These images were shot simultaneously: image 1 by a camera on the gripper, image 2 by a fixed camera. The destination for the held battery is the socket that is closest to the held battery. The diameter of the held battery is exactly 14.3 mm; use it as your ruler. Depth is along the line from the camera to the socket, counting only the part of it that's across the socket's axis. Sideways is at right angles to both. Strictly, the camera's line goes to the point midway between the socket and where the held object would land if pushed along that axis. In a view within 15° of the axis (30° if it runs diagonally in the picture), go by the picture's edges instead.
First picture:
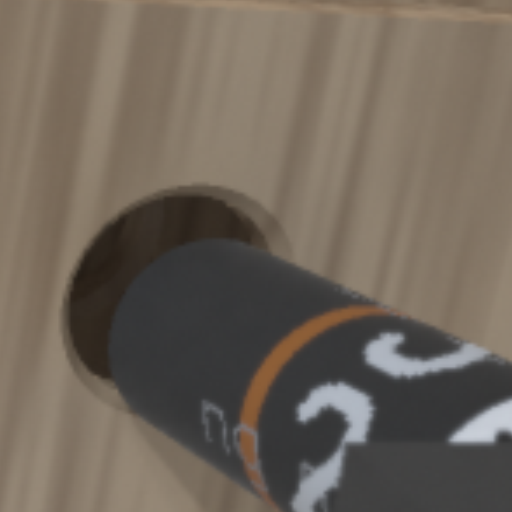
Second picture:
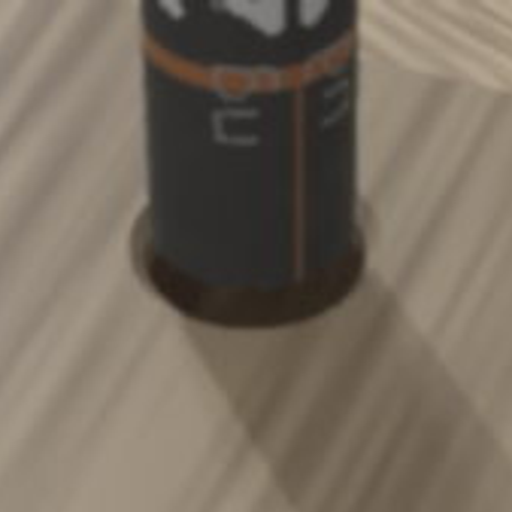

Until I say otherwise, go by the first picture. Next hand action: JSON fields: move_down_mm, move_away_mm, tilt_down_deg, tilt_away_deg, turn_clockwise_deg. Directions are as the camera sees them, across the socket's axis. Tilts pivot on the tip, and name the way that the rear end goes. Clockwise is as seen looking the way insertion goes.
{"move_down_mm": -1.0, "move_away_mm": -1.1, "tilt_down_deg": 4, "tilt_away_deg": 2, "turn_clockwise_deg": 0}
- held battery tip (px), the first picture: (202, 335)
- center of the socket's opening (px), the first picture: (179, 303)
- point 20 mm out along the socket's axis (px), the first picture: (362, 427)
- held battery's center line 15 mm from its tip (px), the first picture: (340, 413)
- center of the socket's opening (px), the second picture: (255, 242)
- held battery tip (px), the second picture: (252, 227)
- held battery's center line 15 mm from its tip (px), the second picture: (249, 39)
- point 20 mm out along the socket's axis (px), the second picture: (244, 5)
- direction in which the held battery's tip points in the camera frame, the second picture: [0.01, 0.68, 0.73]
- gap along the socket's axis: 2.6 mm
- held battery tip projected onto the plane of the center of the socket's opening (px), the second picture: (253, 256)
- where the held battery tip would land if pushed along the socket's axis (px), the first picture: (181, 321)
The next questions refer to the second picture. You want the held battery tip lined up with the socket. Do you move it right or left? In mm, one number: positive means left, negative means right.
-0.1
